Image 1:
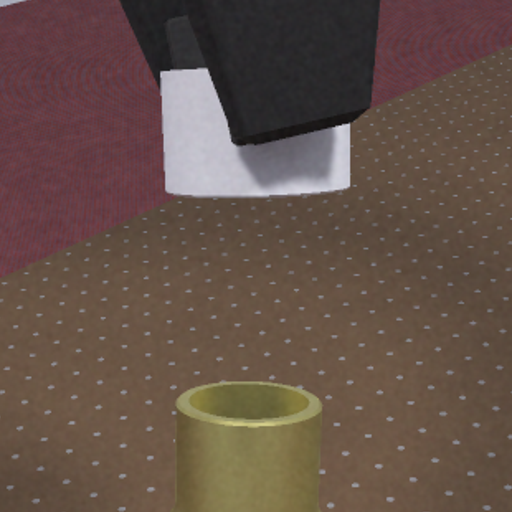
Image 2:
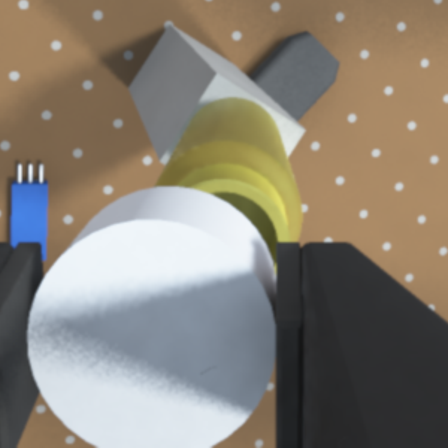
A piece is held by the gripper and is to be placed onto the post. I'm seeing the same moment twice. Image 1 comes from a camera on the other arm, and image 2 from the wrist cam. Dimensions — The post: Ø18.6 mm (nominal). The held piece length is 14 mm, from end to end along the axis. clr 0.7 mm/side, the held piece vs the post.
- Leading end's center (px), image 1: (257, 190)
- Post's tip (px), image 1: (249, 400)
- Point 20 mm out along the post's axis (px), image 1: (252, 242)
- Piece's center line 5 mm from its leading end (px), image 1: (256, 148)
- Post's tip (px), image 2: (222, 247)
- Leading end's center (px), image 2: (170, 290)
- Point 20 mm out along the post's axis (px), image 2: (217, 290)
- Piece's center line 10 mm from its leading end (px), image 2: (158, 324)
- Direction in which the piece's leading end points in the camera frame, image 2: [0.00, -0.11, 0.99]
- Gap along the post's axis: 25.7 mm
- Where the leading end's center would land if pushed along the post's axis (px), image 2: (186, 234)
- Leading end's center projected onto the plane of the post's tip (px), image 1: (253, 389)

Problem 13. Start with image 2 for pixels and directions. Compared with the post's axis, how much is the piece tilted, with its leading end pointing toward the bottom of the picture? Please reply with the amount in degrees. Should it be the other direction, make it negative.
-2

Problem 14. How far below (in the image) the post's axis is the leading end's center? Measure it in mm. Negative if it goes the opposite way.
-1.8

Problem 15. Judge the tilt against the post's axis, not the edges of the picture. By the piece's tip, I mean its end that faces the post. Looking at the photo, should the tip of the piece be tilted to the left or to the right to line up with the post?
To the left.

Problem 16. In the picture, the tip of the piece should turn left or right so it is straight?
left

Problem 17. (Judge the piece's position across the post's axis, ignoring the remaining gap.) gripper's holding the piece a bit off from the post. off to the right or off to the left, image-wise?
to the left

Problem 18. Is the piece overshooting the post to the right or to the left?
left
